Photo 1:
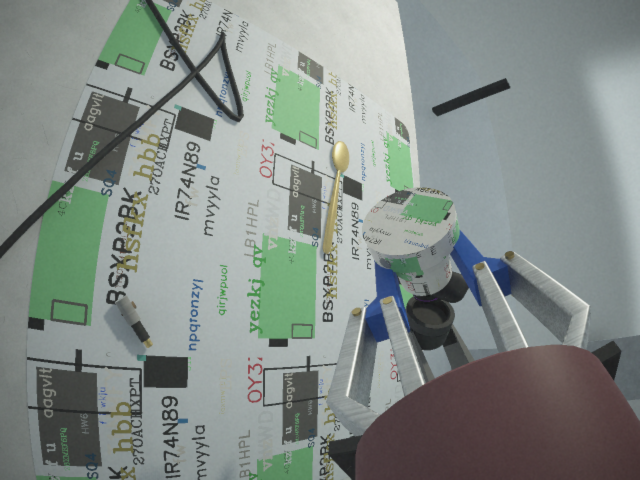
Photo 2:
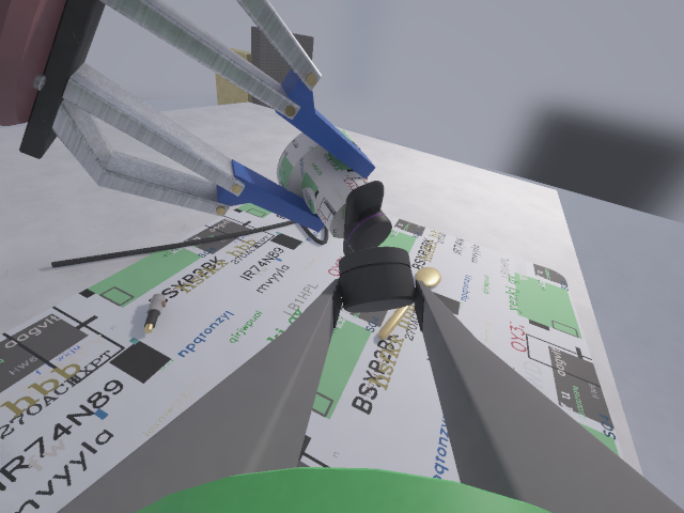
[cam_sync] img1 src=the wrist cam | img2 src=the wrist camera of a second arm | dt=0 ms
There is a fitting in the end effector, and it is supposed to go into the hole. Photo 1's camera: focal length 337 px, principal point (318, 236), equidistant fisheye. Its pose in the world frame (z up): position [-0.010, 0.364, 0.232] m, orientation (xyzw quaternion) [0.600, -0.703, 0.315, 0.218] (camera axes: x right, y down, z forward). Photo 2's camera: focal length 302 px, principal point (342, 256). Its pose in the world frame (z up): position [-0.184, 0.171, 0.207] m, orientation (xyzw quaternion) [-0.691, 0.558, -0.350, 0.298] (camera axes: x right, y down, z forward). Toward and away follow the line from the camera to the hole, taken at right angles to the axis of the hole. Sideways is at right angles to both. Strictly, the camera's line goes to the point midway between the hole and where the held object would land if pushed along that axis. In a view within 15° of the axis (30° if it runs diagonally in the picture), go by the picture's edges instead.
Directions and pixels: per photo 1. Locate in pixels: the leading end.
(430, 289)
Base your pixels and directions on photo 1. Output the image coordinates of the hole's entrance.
(431, 310)
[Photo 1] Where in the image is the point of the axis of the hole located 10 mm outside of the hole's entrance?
(434, 299)
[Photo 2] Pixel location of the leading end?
(373, 238)
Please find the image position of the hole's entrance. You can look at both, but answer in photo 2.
(373, 259)
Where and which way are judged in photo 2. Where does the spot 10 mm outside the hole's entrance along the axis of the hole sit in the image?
(370, 240)
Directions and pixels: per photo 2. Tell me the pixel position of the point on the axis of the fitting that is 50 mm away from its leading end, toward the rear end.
(328, 180)
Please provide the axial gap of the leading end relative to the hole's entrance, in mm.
13.6 mm
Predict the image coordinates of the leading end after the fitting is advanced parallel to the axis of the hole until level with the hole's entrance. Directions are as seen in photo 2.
(376, 262)
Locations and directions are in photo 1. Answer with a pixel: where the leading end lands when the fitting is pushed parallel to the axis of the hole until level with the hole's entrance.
(426, 303)
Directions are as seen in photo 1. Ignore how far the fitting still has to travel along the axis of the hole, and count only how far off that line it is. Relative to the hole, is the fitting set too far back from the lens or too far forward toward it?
Too far back from the lens, 4.8 mm.
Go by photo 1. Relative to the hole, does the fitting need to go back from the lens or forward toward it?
Forward toward the lens, 4.8 mm.
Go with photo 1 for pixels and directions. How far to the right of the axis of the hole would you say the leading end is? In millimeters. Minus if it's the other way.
-4.8
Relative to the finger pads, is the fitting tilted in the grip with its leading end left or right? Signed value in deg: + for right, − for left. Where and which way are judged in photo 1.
0
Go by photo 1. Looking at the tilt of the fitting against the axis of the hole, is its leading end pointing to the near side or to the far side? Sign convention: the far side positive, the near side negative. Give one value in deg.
19
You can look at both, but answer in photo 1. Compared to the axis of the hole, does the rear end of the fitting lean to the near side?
Yes
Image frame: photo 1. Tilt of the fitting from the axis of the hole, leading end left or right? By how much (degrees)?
Right, 20 deg
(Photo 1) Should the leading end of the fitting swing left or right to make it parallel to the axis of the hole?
Left
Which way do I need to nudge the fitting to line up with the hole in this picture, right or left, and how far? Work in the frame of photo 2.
Left, 1.5 mm
